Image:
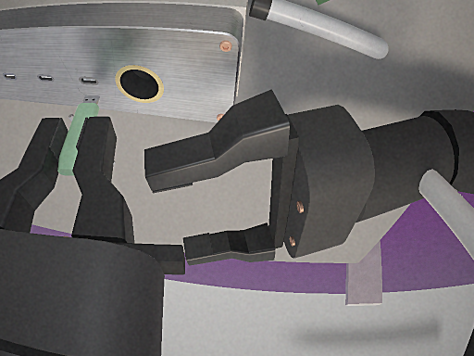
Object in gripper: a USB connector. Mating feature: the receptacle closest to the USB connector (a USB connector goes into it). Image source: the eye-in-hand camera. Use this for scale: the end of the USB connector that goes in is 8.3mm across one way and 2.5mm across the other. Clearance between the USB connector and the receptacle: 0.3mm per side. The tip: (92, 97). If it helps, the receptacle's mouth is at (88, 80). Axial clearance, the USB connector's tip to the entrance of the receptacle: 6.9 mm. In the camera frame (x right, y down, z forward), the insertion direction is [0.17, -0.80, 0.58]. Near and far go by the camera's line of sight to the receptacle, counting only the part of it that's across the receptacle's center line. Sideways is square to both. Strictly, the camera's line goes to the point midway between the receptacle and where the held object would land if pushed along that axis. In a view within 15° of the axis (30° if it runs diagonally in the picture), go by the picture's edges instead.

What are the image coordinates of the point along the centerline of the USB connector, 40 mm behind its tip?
(69, 164)
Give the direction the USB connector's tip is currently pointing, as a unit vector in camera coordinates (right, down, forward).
[0.00, -0.77, 0.63]
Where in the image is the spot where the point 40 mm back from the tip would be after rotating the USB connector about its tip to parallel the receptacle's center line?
(58, 165)
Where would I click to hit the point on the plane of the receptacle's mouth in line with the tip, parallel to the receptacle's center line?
(97, 87)
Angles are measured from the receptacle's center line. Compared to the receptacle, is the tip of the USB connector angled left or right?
Left.
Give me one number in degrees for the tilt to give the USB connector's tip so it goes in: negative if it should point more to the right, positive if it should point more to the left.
-6°
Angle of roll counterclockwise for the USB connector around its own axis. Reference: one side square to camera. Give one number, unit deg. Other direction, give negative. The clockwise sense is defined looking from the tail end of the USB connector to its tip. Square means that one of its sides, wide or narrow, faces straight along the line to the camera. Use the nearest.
30
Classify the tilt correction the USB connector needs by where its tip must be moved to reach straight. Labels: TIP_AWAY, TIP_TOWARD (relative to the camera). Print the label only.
TIP_TOWARD
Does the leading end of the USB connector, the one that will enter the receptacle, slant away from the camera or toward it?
away
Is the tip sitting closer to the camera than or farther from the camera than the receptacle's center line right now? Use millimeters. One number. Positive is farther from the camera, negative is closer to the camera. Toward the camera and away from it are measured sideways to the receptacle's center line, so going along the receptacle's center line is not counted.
1
